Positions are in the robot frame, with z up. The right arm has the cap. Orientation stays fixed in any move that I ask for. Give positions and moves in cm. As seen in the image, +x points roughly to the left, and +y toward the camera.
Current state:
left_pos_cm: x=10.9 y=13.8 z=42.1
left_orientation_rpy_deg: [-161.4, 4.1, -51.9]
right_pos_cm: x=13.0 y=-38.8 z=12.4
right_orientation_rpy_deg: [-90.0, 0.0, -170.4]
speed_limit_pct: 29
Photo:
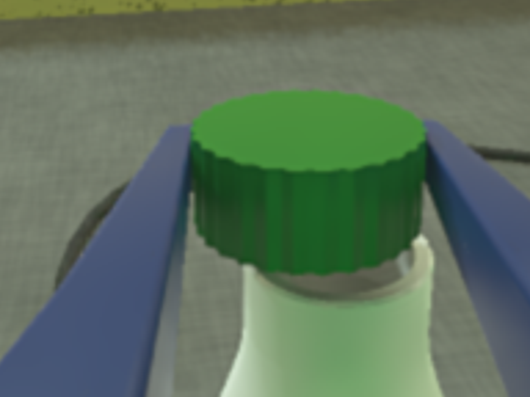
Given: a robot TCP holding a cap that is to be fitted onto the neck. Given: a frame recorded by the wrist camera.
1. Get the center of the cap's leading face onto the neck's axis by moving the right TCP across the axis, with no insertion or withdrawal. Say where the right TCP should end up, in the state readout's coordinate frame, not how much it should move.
x=12.4 y=-39.2 z=12.4

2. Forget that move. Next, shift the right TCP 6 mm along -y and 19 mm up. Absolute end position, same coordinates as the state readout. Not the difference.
x=13.0 y=-39.4 z=14.3
